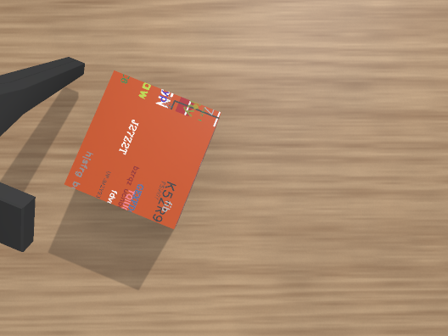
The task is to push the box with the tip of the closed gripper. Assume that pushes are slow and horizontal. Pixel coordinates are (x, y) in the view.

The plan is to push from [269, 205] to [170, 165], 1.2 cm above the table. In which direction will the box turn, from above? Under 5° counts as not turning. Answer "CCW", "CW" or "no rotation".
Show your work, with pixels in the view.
In the view, it goes mostly left.
The center of mass is at [148, 156].
The push's line passes through the center of mass.
Pushing left, through the center of mass, slides it with almost no turn.
Answer: no rotation
